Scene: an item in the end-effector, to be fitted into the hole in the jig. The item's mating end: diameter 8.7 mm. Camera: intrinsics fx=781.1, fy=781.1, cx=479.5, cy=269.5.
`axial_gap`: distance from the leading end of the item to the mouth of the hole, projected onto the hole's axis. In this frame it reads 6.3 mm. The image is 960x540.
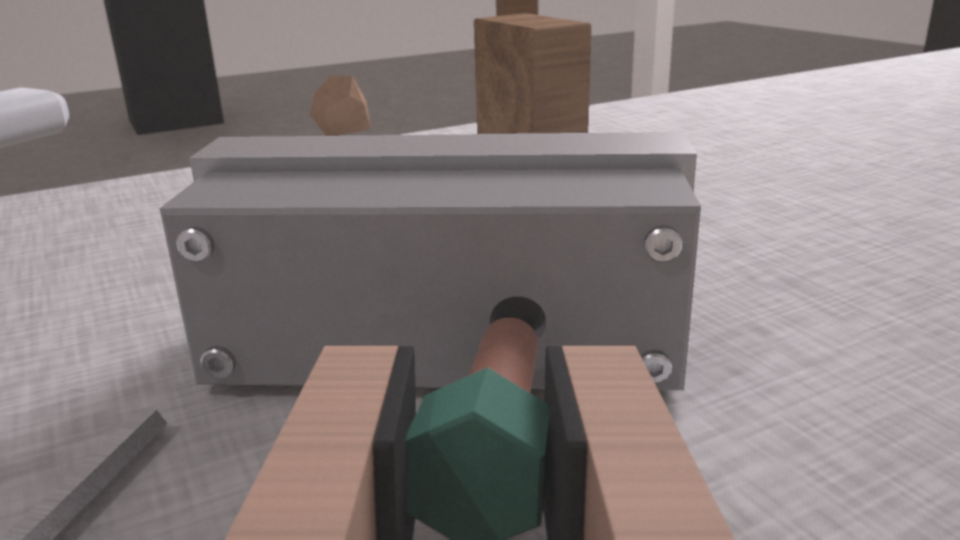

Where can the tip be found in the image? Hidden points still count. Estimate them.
(510, 344)

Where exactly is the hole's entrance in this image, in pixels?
(517, 321)

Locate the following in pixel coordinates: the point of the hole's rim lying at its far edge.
(516, 346)

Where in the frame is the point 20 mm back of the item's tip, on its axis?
(494, 403)

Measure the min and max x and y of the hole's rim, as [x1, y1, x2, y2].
[489, 296, 546, 346]

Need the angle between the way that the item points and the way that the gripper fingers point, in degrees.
8

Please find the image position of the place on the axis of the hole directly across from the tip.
(516, 341)

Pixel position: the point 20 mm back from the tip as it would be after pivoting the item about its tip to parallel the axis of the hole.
(505, 420)

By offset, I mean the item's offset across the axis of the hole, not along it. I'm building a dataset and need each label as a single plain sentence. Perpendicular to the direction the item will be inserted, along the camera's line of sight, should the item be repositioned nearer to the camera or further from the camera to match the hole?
It should be repositioned nearer to the camera.

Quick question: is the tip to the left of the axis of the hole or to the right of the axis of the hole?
left

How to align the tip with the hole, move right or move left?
right

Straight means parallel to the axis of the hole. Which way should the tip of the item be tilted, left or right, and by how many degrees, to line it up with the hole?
Left, 4 degrees

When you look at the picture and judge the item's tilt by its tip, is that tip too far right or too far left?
The tip is too far right.

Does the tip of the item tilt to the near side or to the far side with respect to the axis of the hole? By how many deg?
7 degrees to the far side

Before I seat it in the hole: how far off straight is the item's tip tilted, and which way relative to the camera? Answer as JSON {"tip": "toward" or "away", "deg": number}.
{"tip": "away", "deg": 7}
